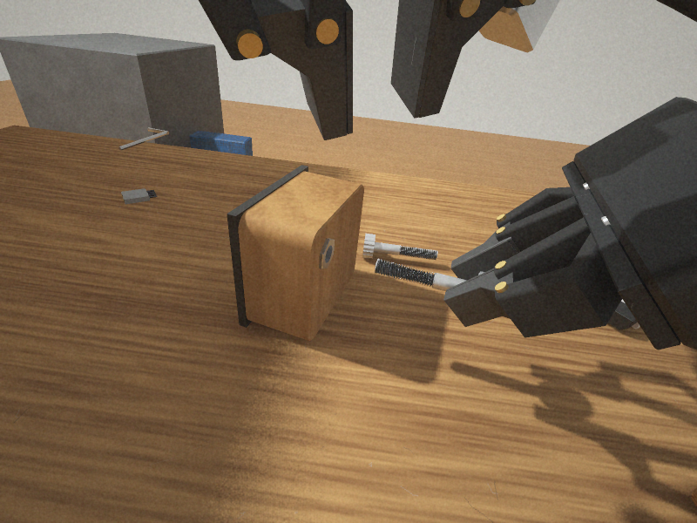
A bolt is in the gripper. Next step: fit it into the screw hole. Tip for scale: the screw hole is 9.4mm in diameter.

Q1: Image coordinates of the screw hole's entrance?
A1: (328, 254)
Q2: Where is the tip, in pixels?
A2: (376, 265)
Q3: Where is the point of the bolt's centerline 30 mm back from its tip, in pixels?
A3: (435, 280)
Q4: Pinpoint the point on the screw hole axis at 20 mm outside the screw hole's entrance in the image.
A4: (365, 264)
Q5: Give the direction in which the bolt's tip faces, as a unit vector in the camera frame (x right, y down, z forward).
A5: [-0.95, -0.24, 0.20]
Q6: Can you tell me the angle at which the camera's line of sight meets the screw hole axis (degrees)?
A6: 73°
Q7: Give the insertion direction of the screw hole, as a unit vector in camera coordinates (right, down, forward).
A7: [-0.94, -0.26, 0.23]
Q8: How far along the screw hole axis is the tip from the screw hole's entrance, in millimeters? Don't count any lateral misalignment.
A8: 25 mm
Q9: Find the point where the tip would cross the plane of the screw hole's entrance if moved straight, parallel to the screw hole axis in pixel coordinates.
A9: (330, 253)
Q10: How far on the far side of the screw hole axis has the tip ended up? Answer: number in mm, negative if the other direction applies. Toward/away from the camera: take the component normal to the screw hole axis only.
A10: 3
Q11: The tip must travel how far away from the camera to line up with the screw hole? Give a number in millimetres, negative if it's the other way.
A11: -3
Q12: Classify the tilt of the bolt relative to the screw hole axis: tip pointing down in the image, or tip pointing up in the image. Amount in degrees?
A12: down, 1°
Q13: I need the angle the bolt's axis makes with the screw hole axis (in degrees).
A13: 2°
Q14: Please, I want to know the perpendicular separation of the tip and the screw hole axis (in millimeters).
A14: 3 mm
